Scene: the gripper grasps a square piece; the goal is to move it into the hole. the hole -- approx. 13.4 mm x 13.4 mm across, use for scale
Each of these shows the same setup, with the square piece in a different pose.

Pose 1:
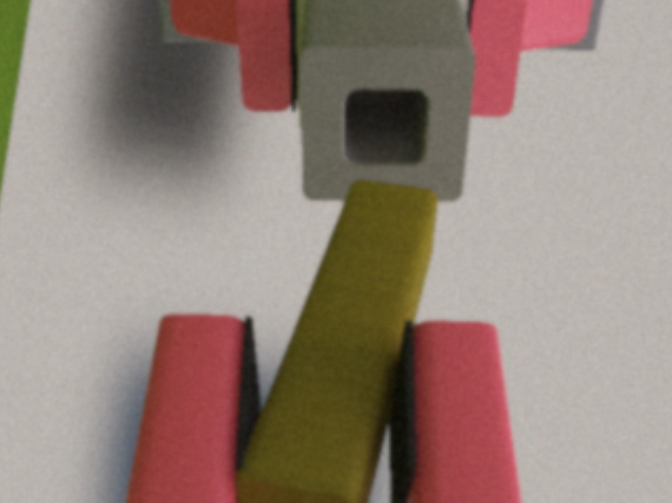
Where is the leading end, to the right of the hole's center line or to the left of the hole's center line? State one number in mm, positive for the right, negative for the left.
0.0

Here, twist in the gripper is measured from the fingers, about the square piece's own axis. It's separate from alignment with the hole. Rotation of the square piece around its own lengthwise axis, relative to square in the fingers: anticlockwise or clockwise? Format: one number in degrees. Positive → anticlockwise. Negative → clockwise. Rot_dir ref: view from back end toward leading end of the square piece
+1

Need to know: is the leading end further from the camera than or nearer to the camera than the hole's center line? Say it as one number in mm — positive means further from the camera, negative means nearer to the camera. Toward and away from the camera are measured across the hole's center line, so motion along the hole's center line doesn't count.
0.0
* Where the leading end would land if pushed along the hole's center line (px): x=385, y=128

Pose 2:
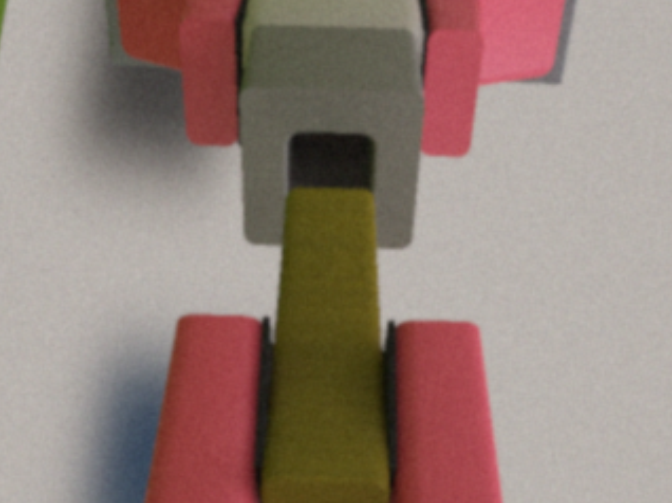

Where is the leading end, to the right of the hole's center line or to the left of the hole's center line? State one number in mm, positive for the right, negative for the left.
0.0

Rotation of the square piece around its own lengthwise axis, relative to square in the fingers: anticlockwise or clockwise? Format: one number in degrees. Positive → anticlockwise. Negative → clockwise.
0

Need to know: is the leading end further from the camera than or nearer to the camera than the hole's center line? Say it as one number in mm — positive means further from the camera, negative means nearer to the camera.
0.0
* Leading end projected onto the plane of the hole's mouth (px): x=330, y=172

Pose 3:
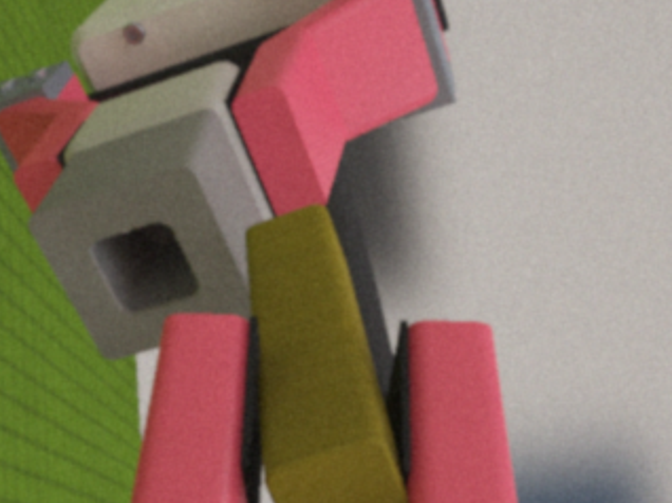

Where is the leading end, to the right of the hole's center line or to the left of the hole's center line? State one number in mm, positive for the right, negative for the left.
+20.8

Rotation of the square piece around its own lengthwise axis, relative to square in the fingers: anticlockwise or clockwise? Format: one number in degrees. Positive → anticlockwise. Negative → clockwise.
+20

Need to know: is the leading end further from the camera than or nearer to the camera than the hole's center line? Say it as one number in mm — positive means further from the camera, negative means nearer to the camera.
-13.4
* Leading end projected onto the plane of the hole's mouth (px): x=298, y=235

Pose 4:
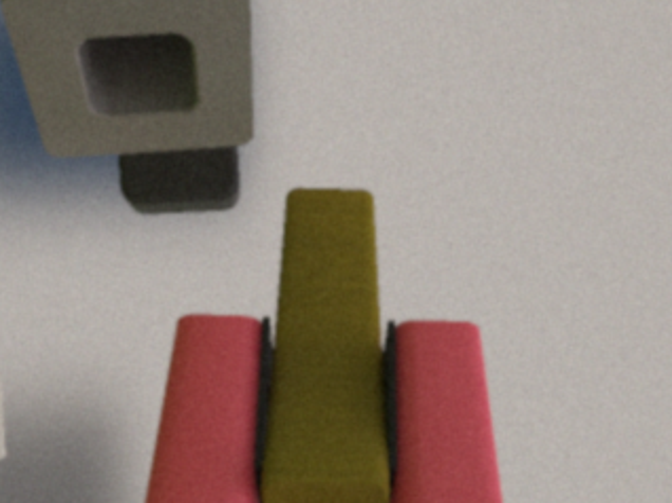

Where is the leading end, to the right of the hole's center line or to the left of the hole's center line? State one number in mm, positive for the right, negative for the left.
+22.7

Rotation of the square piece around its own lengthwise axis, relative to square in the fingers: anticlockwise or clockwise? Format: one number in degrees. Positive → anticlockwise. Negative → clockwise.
0

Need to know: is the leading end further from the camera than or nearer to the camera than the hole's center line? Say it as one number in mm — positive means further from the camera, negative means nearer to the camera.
+25.4
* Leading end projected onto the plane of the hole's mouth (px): x=322, y=186

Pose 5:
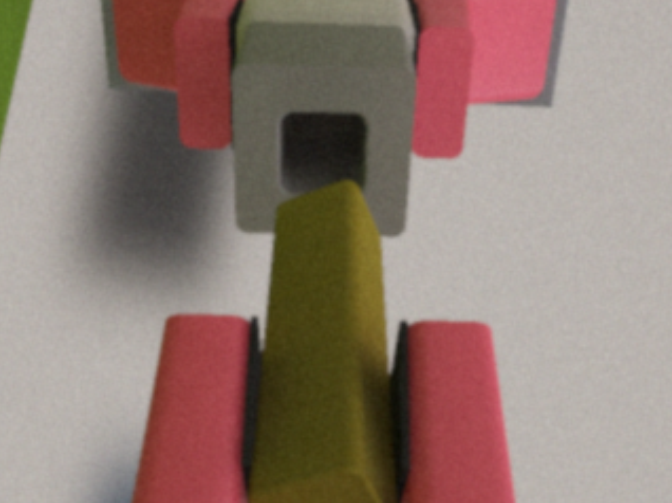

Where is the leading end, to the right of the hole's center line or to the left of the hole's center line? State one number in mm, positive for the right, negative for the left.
+1.2

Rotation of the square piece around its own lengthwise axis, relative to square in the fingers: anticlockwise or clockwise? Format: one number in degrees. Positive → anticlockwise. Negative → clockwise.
+24

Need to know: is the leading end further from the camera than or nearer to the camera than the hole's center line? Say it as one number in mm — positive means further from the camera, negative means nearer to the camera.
+4.2
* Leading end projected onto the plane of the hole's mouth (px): x=329, y=180

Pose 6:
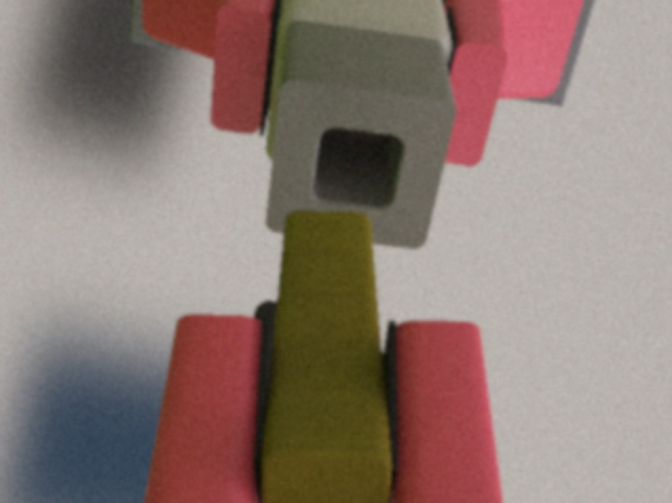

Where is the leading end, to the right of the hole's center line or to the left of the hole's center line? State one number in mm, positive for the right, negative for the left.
-4.7

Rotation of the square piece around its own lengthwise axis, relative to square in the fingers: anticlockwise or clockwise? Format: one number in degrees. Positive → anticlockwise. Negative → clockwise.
0

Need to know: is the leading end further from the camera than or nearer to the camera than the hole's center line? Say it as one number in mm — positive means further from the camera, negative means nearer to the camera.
+1.3
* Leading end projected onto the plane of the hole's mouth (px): x=328, y=177

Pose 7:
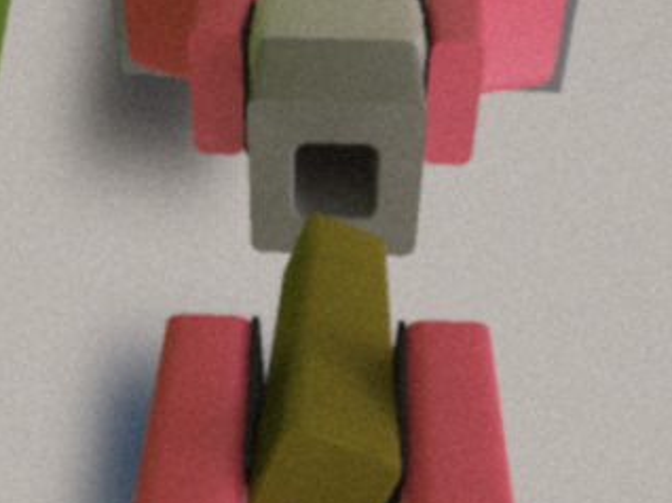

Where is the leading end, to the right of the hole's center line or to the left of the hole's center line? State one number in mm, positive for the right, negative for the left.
-0.1

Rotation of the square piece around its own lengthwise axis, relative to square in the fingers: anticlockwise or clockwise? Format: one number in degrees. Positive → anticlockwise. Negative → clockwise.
-21

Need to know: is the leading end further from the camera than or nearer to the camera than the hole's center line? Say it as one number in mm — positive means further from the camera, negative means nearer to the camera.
+2.8
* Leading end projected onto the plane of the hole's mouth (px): x=334, y=197

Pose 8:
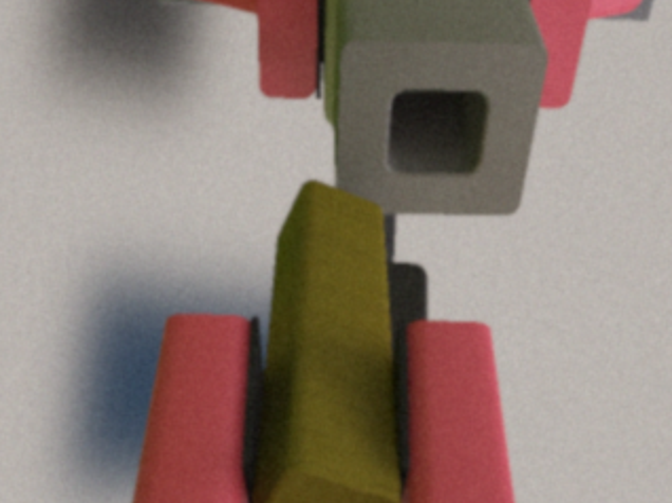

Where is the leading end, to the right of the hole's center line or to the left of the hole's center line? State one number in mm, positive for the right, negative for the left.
-16.3

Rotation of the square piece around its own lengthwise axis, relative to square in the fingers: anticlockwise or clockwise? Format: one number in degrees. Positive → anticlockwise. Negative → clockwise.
-22

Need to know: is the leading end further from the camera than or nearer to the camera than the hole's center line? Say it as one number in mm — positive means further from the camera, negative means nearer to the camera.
+9.4
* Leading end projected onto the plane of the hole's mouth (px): x=328, y=200
